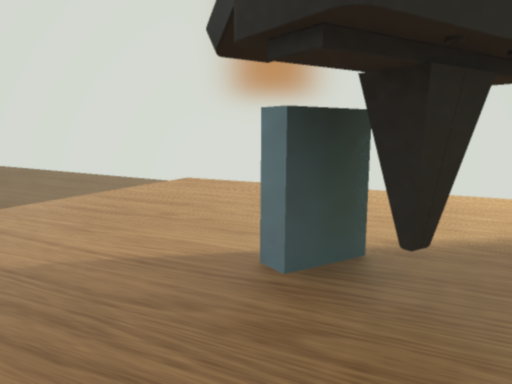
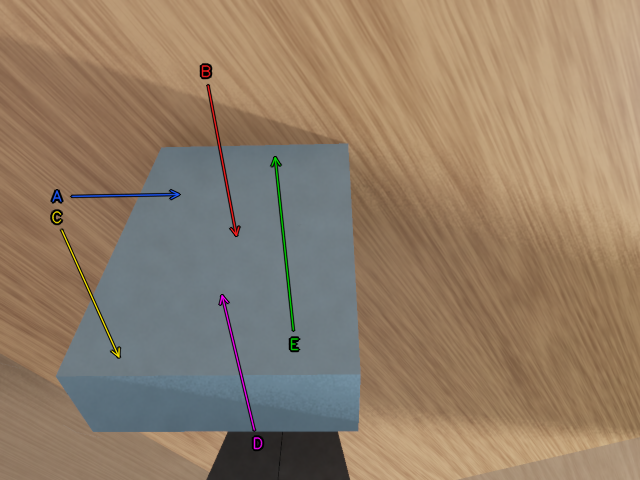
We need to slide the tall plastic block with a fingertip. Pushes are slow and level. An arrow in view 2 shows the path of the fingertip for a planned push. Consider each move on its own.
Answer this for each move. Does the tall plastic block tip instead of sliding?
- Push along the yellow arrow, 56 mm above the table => Yes
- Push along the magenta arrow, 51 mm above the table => Yes
